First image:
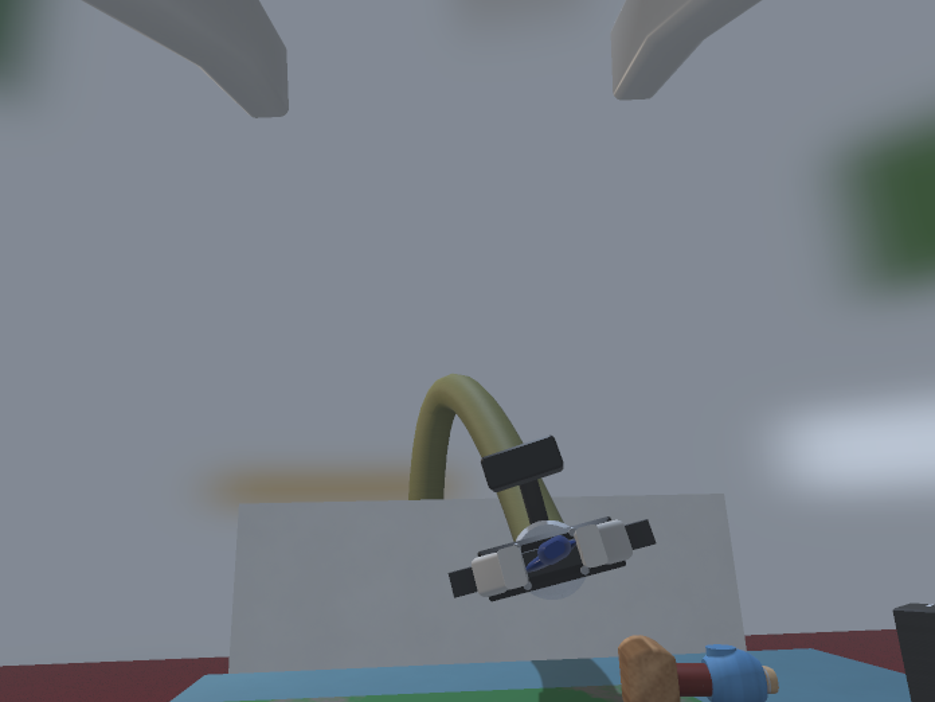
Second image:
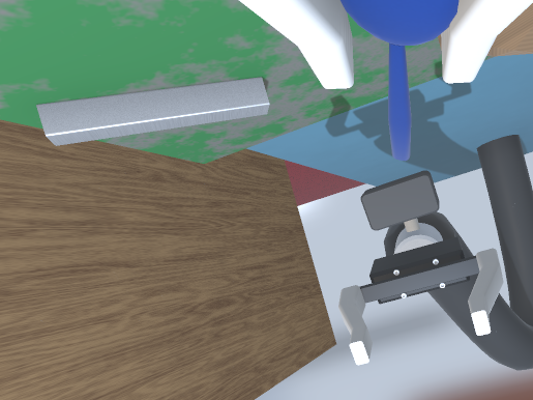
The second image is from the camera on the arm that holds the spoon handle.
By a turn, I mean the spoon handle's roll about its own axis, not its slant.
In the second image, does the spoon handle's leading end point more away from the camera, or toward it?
Away

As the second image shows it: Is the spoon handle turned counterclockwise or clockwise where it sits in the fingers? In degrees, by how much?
Clockwise, 14°
